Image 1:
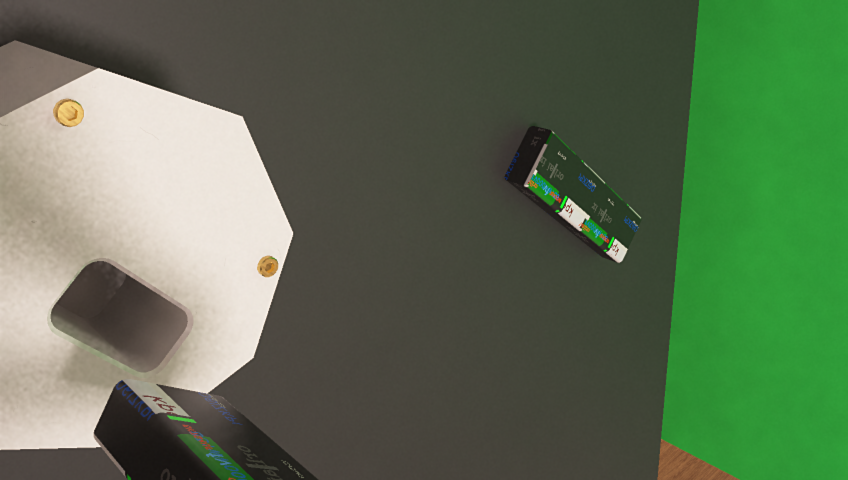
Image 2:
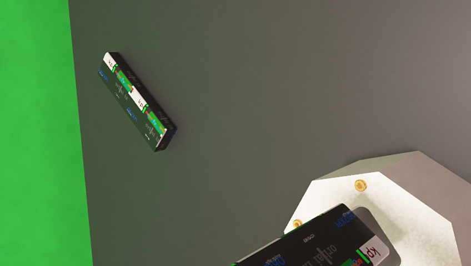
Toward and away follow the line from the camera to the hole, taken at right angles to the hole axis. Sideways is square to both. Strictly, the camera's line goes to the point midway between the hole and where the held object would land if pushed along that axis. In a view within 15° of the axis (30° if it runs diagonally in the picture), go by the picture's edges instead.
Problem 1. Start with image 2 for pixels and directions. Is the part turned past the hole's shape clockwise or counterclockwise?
counterclockwise

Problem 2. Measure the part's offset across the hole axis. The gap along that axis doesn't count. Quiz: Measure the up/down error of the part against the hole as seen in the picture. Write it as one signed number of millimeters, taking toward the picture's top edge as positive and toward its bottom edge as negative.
+5.1 mm

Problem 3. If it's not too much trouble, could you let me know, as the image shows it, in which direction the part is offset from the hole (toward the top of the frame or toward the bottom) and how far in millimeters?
Toward the top of the frame, 5.1 mm

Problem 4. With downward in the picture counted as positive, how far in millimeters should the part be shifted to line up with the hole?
+5.1 mm

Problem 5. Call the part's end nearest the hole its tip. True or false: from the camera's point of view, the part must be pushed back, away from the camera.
True

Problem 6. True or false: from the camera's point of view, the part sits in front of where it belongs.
True
